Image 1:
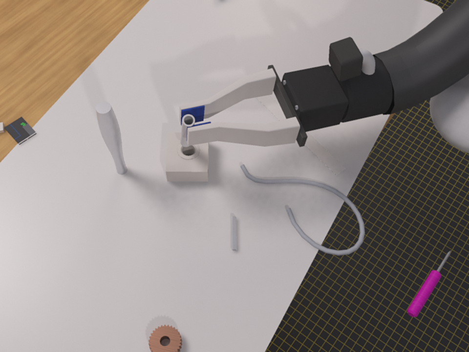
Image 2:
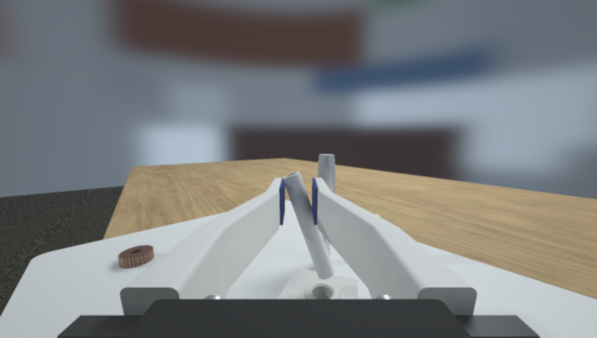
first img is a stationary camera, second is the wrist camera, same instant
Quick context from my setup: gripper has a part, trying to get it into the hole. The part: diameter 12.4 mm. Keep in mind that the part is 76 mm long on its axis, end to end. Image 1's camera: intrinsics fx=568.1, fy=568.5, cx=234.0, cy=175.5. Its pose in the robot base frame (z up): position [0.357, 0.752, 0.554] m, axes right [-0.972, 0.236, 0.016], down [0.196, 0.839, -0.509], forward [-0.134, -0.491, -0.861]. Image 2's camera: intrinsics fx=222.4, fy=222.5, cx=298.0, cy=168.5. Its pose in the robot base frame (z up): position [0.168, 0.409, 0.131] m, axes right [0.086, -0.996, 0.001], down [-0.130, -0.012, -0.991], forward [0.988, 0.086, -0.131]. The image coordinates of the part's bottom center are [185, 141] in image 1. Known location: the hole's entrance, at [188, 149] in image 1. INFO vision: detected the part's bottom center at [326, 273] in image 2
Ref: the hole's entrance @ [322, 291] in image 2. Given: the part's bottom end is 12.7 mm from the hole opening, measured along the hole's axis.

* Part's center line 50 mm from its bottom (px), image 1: [187, 128]
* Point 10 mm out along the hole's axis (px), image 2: [322, 278]
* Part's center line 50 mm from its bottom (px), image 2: [303, 210]
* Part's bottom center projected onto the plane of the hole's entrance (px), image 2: [325, 289]
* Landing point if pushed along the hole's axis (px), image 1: [186, 147]
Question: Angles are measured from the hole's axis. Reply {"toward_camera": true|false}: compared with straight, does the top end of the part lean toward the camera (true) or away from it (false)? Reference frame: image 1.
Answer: {"toward_camera": true}
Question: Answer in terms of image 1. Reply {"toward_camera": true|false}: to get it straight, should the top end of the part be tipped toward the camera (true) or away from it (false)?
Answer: {"toward_camera": false}
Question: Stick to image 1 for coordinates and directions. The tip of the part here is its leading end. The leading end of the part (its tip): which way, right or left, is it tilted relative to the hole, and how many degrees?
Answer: Left, 3.7°
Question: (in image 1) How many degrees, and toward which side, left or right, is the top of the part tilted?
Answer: 3.7 degrees, right
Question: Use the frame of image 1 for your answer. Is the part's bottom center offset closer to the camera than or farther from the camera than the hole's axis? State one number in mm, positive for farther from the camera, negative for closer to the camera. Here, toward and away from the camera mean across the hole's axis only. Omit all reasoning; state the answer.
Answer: 2.5
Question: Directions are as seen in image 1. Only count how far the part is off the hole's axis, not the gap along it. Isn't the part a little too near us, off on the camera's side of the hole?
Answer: No
